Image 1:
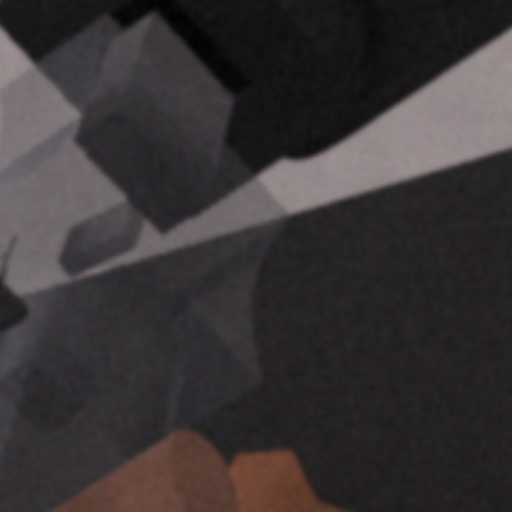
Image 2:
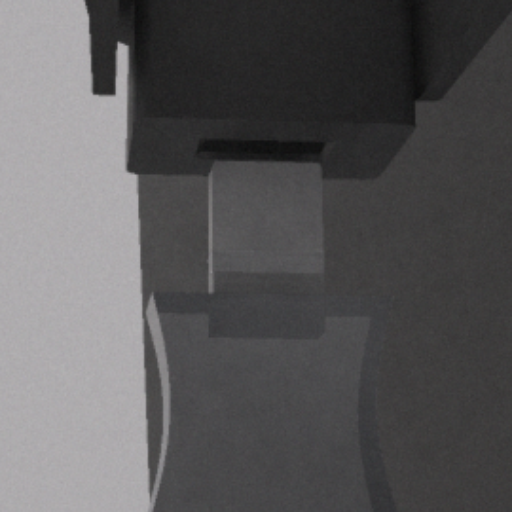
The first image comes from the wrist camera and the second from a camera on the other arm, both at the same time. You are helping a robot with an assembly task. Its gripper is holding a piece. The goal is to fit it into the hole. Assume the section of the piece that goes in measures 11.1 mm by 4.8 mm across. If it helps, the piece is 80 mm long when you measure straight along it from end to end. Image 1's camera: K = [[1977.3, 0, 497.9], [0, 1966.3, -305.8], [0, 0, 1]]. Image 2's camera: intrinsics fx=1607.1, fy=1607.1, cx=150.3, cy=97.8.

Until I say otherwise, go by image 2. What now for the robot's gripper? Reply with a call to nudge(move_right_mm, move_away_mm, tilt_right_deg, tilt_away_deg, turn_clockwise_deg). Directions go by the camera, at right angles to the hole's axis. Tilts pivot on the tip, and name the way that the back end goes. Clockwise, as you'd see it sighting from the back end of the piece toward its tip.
nudge(0.0, 0.0, 0, 0, 0)
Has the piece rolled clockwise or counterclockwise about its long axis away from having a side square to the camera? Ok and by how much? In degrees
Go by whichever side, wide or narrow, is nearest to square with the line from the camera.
clockwise, 7°
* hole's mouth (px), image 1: [176, 57]
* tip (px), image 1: [173, 67]
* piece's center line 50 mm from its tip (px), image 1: [54, 448]
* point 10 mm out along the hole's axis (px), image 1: [158, 115]
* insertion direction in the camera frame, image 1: [0.00, -0.32, 0.95]
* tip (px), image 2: [264, 167]
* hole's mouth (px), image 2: [263, 150]
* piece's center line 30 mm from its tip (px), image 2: [267, 465]
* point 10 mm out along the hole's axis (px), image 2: [265, 245]
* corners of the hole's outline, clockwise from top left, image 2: [205, 140], [329, 143], [319, 160], [200, 157]
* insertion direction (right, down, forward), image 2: [0.01, -0.95, 0.30]
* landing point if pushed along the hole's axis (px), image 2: [263, 150]
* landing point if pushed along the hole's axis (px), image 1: [176, 57]
